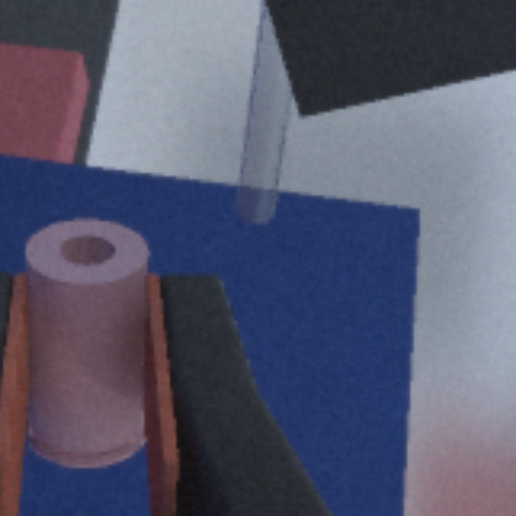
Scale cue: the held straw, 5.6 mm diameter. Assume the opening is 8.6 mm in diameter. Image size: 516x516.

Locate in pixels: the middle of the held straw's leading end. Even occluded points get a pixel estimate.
x=254, y=210
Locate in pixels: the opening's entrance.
x=86, y=250
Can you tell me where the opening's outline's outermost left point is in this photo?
x=58, y=248
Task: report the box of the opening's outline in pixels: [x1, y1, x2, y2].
[58, 235, 114, 265]
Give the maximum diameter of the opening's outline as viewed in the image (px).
56 px
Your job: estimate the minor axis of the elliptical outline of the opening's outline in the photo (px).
29 px
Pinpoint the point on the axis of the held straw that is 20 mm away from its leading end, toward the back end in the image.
x=270, y=100
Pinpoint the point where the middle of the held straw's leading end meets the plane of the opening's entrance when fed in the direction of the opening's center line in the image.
x=250, y=269
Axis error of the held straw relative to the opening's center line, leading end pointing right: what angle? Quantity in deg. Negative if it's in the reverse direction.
-1
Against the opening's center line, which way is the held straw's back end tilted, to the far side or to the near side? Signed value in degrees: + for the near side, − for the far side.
14
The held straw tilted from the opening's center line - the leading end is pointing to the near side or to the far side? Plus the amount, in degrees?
far side, 14 degrees
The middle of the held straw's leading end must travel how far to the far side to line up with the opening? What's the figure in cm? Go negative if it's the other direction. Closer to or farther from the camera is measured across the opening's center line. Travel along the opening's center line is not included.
0.31
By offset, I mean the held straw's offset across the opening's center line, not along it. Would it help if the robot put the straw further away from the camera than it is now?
Yes
